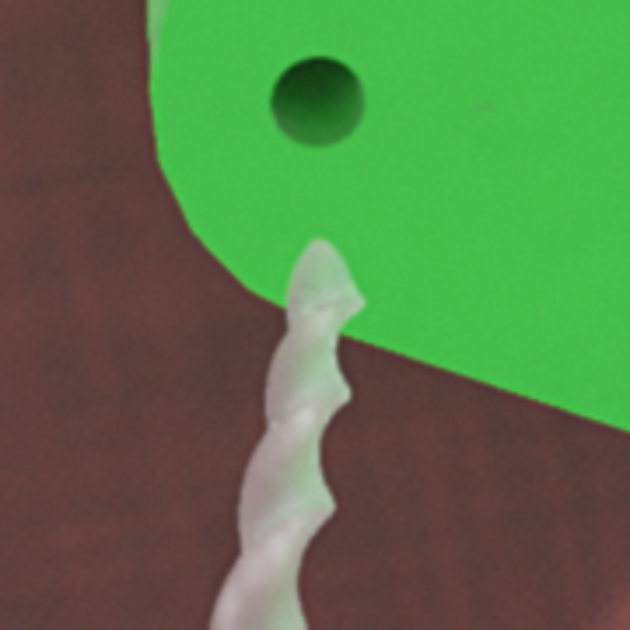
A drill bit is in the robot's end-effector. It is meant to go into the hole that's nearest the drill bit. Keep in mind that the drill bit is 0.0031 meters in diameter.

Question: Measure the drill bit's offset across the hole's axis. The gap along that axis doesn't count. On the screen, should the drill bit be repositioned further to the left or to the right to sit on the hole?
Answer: It should be repositioned further to the right.
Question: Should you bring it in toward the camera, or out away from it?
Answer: In toward the camera
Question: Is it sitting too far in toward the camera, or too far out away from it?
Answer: Too far out away from it
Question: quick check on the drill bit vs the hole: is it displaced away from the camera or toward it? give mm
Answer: away from the camera, 5 mm
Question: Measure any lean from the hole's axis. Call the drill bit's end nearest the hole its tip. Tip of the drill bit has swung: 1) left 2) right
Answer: 2
